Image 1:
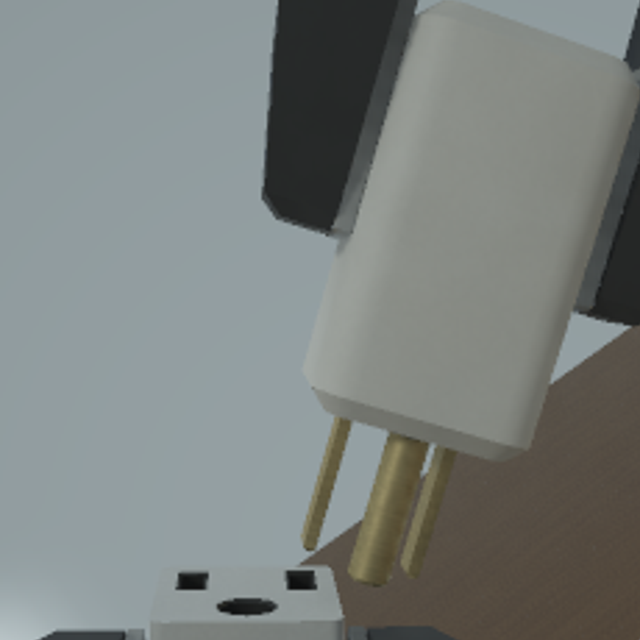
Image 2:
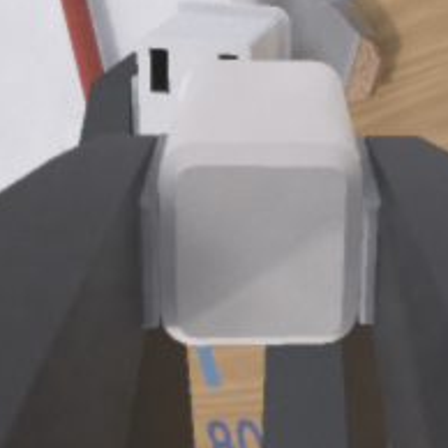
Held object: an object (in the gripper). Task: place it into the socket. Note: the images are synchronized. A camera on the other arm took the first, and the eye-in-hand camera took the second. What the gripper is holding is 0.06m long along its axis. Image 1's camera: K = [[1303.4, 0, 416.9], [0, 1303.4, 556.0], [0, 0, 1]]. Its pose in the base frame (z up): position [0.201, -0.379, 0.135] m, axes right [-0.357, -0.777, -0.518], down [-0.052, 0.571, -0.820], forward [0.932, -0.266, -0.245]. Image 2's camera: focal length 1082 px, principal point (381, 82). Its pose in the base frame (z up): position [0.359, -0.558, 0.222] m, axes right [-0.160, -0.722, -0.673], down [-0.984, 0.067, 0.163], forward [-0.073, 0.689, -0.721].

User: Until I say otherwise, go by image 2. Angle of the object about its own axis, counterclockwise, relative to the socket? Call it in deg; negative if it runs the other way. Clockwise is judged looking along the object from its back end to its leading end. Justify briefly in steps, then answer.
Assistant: Across its leading end, its midline runs from (221, 106) to (303, 107)
Matched to the socket, that would run from (221, 106) to (303, 107)
So it's rolled about 0°
Answer: 0
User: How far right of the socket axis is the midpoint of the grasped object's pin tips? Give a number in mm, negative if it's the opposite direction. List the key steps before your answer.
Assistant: Leading end at (262, 106), socket at (194, 101)
Gap along the axis ≈ 2.4 mm
Pushed straight in, it lands at (266, 102)
Its miss has a component of 72.3 px right
Scale that way ≈ 5.44 px/mm
Offset = 72.3 / 5.44 = 13.3 mm
Answer: 13.3
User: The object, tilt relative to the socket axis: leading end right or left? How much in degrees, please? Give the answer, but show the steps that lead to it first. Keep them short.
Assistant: Leading end at (262, 106)
50 mm back along its center line: (261, 221)
If it were straight, that would be at (159, 225)
The difference has a component of 98.4 px right
At about 7.39 px/mm, that's 98.4 / 7.39 = 13.3 mm
Its back end leans asin(13.3 / 50) = 15° that way, so its leading end points left
Answer: 15° left
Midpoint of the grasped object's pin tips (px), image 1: (362, 569)
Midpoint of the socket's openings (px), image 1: (247, 591)
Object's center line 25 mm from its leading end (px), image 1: (423, 361)
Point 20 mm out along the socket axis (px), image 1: (246, 418)
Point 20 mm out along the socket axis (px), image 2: (152, 139)
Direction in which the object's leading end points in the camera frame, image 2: [-0.10, -0.28, 0.96]
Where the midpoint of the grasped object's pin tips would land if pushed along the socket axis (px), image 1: (361, 588)
